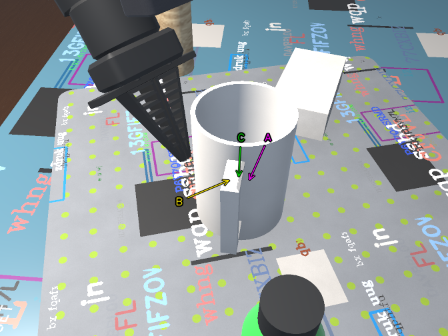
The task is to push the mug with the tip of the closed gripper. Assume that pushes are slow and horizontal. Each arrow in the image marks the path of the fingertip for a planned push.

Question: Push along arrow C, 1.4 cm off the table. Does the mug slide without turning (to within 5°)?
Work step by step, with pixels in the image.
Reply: The push goes from [240, 146] to [238, 176].
In the image, it goes mostly down.
The center of mass is at [240, 174]. Projected to the push's height, it's at [239, 199].
The push's line passes through the center of mass.
Pushing down, through the center of mass, slides it with almost no turn.
Answer: Yes
